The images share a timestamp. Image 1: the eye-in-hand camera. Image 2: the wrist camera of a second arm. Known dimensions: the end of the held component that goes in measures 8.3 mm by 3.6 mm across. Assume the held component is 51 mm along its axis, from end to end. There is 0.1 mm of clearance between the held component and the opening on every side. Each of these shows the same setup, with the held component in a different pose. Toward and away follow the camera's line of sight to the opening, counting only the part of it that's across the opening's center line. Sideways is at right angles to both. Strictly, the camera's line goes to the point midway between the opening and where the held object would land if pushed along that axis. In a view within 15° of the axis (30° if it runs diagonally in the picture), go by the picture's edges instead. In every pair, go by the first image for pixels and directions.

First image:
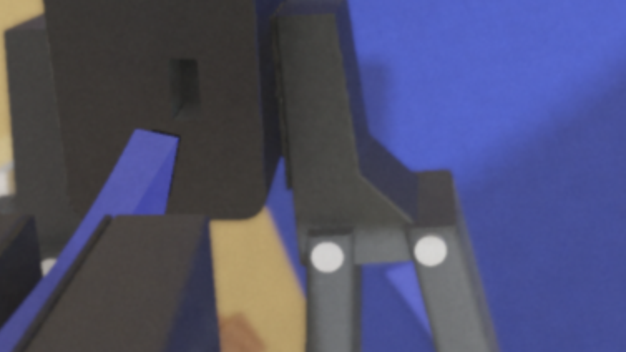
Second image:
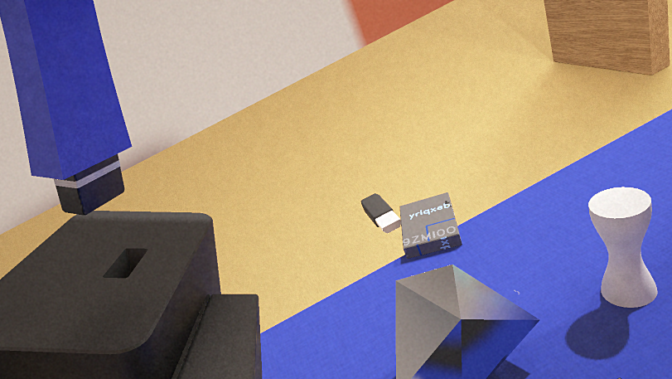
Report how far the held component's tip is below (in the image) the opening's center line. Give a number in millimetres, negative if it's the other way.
4.4

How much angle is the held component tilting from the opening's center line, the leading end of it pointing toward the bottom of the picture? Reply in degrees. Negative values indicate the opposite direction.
0
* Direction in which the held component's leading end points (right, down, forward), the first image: [-0.04, -0.33, 0.94]

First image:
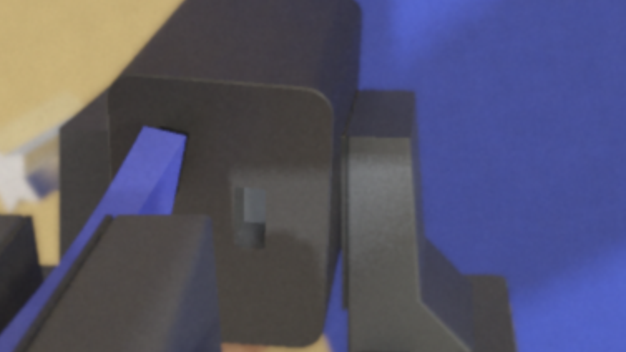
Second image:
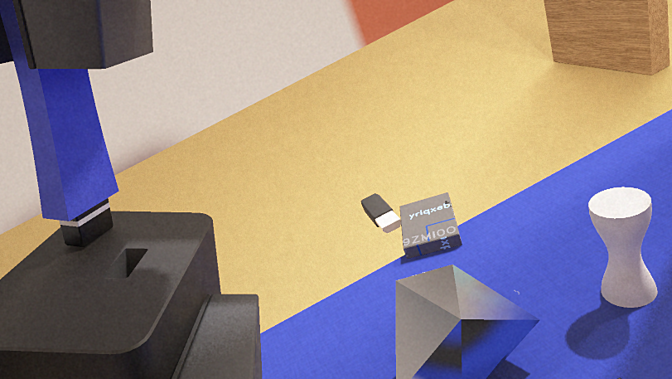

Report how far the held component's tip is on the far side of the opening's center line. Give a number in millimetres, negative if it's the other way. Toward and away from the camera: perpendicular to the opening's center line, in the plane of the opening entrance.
-3.5

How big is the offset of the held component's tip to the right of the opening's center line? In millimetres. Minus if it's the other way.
-11.8

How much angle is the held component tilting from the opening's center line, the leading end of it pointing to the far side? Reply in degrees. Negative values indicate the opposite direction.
2
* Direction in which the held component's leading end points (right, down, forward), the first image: [-0.02, -0.34, 0.94]

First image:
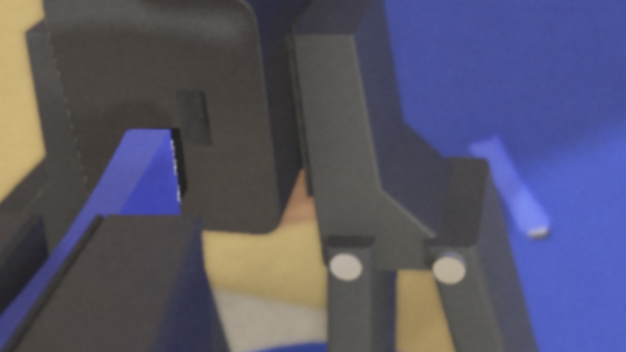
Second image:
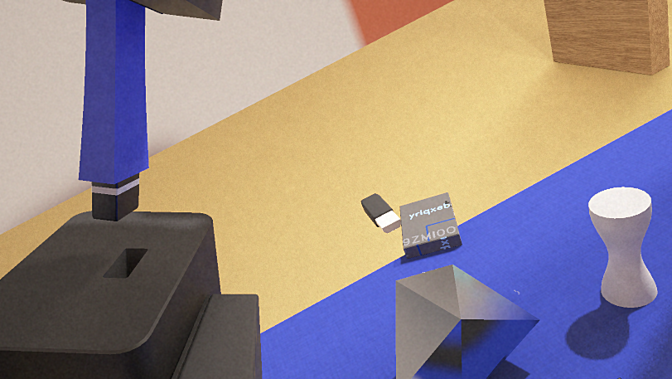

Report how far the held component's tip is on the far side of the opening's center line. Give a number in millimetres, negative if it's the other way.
-0.1

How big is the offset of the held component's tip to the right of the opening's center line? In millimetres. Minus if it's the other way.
0.0

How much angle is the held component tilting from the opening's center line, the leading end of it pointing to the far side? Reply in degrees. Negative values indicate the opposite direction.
13
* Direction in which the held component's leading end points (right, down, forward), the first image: [-0.02, -0.34, 0.94]

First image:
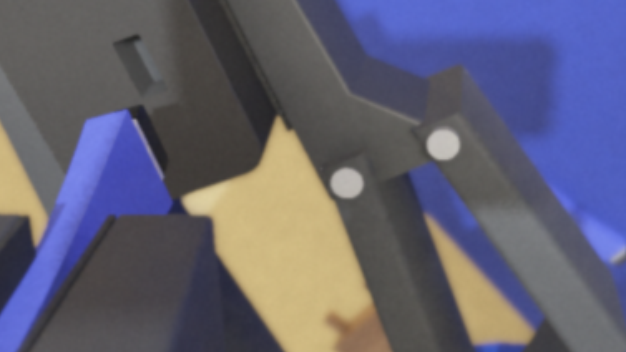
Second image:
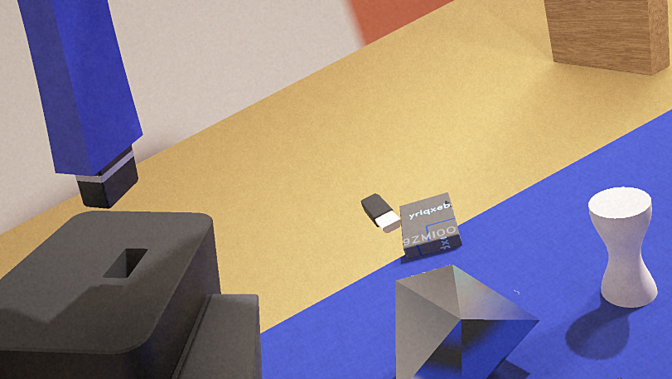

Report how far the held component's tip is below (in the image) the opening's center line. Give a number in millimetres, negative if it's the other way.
3.1

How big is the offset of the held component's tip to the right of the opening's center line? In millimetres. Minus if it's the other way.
3.8

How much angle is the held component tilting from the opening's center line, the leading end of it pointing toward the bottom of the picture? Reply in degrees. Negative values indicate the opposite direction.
-4
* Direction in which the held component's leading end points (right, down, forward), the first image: [-0.08, -0.44, 0.89]
